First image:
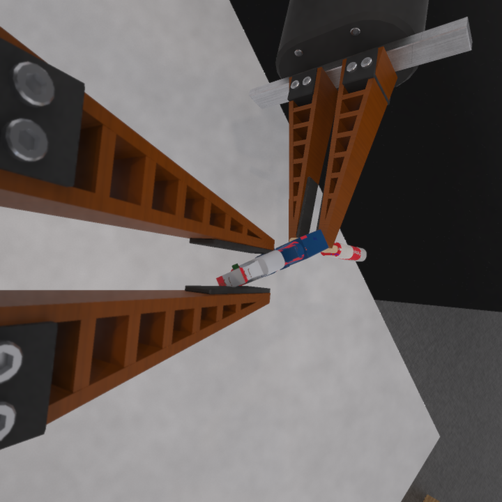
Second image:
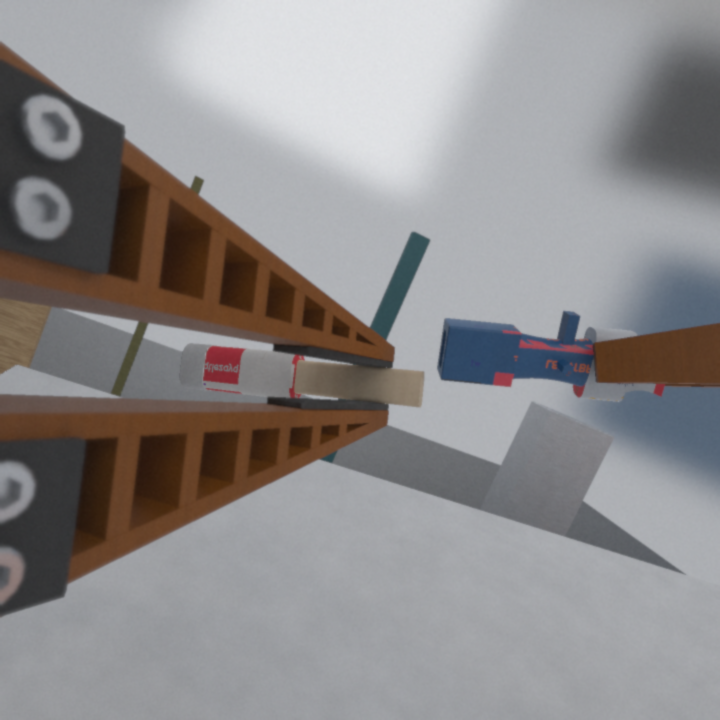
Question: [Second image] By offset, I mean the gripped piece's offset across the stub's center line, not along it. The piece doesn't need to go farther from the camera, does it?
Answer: No, it doesn't.
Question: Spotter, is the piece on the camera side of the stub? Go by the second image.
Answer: No
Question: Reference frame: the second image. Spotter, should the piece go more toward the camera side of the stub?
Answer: Yes
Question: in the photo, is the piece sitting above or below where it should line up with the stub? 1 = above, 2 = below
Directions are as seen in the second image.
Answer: 1
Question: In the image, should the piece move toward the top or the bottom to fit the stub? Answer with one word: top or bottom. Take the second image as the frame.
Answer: bottom
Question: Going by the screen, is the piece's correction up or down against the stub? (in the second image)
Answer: The correction is down on the screen.
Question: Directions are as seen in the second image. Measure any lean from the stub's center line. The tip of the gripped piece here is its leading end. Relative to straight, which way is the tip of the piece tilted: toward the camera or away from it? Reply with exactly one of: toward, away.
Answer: toward
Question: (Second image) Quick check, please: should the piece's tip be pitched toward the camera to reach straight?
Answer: No
